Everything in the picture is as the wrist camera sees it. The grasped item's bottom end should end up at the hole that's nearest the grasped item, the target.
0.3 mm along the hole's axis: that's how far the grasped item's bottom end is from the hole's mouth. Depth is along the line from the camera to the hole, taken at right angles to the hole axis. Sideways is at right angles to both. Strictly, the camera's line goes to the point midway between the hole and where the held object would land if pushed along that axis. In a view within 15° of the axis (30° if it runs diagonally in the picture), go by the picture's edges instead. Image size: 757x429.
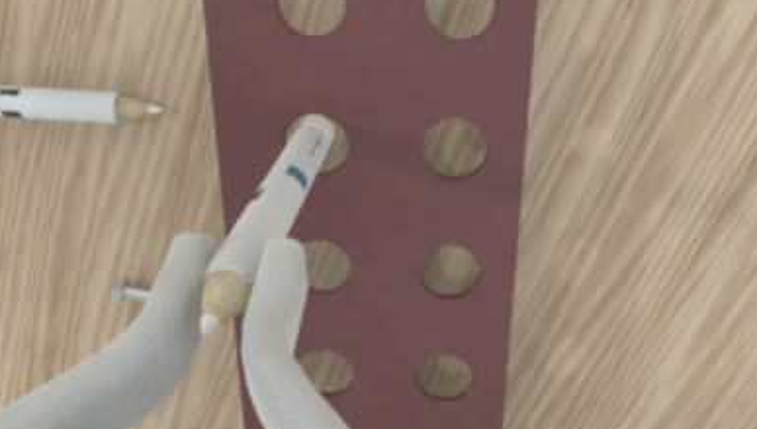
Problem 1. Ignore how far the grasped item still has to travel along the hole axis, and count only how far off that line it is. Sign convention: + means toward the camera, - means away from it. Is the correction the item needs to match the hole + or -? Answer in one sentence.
The correction is -.
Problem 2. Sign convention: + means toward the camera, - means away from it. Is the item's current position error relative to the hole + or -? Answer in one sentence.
The error is +.
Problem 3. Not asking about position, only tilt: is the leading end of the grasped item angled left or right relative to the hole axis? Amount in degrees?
1° right
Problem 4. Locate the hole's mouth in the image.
[316, 145]
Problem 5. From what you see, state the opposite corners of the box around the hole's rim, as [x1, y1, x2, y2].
[284, 114, 347, 175]
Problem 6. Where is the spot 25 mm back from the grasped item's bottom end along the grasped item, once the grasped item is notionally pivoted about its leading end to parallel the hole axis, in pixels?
[298, 167]
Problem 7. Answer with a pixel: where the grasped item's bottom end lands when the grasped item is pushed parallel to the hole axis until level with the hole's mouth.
[317, 130]
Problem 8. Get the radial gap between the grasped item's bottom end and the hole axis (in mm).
3.7
